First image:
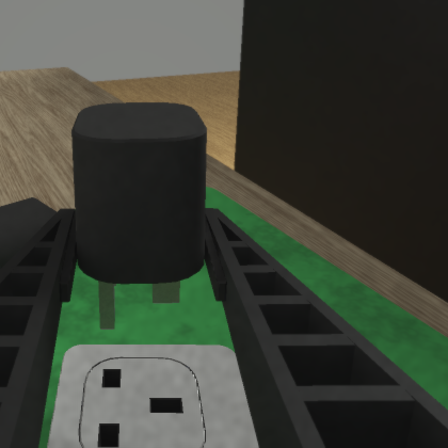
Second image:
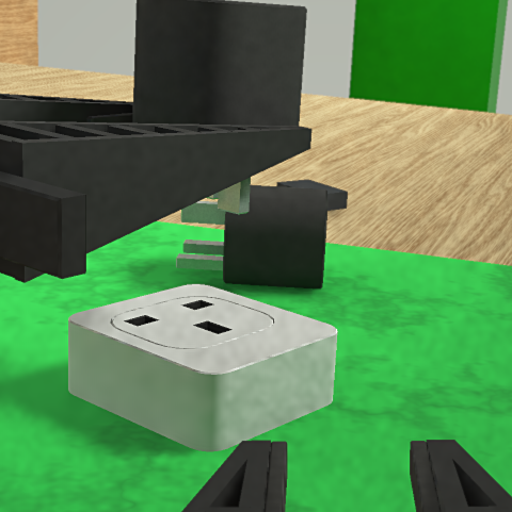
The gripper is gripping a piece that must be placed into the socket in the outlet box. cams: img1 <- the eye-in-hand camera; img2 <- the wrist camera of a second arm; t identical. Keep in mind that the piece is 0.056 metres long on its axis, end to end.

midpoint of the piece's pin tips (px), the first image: (140, 300)
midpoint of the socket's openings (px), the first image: (141, 405)
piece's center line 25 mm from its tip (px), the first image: (139, 223)
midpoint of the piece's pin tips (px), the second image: (213, 207)
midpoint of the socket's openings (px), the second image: (193, 320)
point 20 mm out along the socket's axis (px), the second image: (195, 252)
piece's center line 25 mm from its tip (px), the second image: (217, 117)
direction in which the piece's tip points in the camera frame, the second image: [-0.07, 0.97, 0.24]
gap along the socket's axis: 32 mm
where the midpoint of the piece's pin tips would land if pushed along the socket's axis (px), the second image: (209, 315)
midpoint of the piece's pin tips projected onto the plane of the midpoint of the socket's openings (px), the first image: (140, 388)
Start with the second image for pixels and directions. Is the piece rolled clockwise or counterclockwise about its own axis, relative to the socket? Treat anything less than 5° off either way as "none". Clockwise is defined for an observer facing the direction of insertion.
none
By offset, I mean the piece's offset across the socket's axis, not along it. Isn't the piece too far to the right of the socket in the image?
Yes
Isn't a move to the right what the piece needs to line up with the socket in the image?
No
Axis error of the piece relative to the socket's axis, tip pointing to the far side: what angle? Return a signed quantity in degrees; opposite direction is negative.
-2
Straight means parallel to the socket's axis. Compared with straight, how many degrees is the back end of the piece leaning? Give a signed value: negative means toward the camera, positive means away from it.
+2°
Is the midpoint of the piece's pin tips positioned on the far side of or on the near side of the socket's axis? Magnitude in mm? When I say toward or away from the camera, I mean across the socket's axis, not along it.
5 mm to the far side
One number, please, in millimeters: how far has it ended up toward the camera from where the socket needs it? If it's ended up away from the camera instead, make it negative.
-5 mm
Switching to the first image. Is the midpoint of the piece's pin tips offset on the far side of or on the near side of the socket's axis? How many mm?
7 mm to the far side
